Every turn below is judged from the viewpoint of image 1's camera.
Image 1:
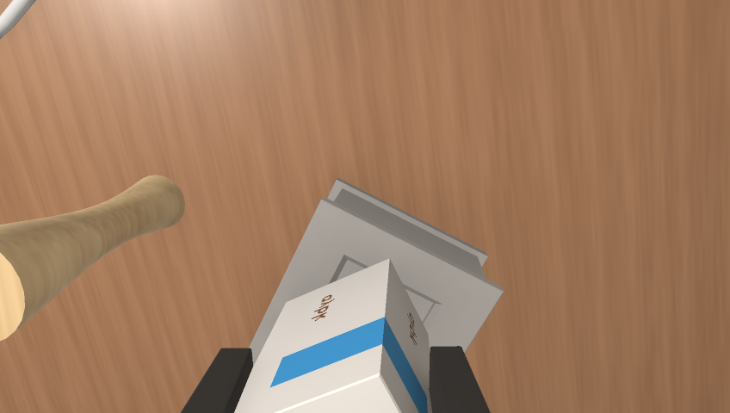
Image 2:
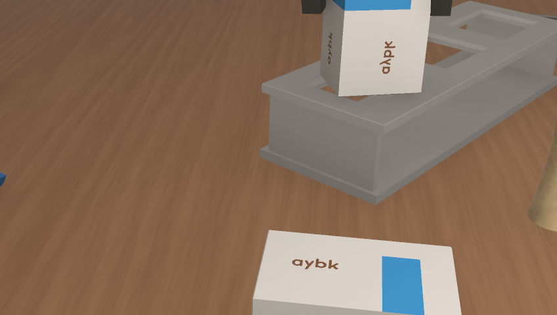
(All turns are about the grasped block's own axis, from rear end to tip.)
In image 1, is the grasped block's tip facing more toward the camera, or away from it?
away
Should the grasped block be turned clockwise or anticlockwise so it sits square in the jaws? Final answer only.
clockwise
